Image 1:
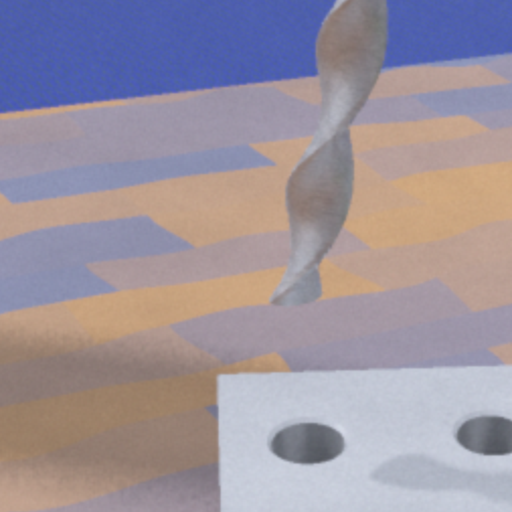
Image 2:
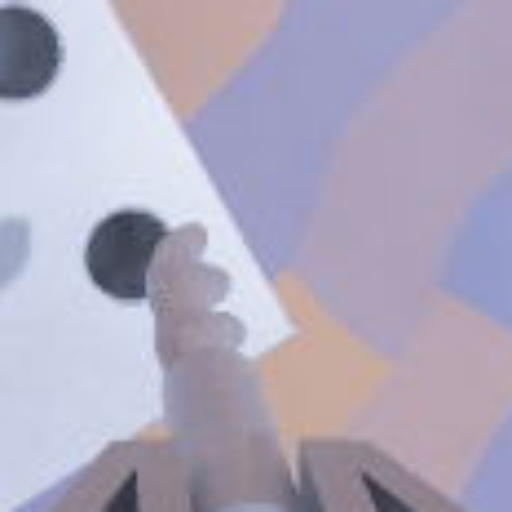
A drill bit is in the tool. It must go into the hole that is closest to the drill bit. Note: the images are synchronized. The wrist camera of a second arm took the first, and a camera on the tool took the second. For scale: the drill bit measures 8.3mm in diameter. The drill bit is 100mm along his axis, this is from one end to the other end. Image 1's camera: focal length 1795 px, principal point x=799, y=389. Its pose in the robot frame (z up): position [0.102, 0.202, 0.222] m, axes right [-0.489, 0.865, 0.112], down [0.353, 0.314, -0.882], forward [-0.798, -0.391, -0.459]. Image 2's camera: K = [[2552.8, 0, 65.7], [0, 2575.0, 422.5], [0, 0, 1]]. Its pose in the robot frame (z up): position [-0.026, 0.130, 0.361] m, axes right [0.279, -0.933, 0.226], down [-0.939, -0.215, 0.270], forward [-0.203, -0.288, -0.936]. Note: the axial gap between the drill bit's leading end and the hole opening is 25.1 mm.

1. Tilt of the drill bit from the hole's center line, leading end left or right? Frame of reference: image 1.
Left
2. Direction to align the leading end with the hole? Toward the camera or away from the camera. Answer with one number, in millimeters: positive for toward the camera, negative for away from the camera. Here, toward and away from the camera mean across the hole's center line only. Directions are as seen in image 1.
-2.0
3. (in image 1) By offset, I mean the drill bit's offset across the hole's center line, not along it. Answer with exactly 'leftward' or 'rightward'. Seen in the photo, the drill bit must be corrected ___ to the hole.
rightward
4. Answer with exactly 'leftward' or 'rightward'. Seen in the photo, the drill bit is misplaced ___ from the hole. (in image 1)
leftward
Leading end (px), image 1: x=295, y=296
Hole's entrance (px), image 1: x=308, y=440
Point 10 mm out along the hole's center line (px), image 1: x=307, y=381
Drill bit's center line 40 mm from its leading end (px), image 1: x=356, y=22
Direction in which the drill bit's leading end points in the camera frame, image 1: [-0.32, 0.80, 0.50]
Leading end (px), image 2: x=182, y=259
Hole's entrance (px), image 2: x=131, y=256
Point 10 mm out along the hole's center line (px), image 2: x=149, y=266
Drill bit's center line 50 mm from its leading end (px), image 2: x=209, y=378
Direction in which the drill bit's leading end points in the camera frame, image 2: [0.00, -0.26, 0.97]
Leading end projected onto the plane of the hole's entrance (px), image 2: x=134, y=234
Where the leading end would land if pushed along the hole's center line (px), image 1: x=297, y=448
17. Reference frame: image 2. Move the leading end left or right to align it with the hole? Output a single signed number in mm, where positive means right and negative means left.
-0.3
